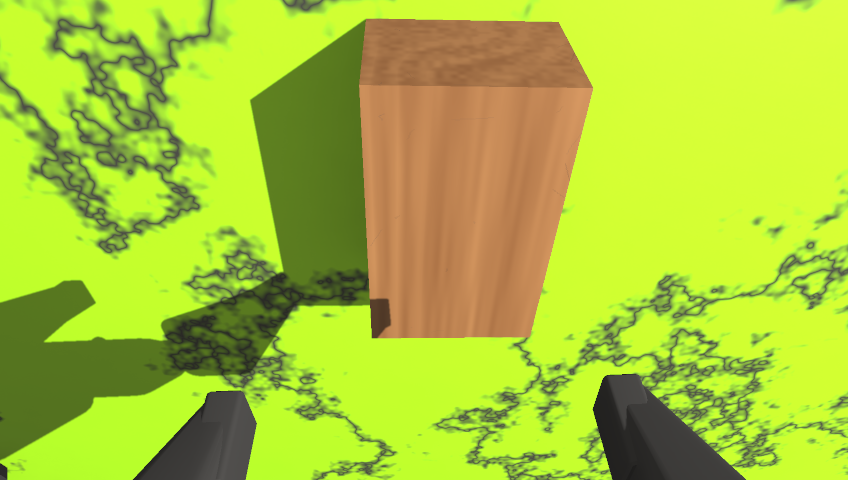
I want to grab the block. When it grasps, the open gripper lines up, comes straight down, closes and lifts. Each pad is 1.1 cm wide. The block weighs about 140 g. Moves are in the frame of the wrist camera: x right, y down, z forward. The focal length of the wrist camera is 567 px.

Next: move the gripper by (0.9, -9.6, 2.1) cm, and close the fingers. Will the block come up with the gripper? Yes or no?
No
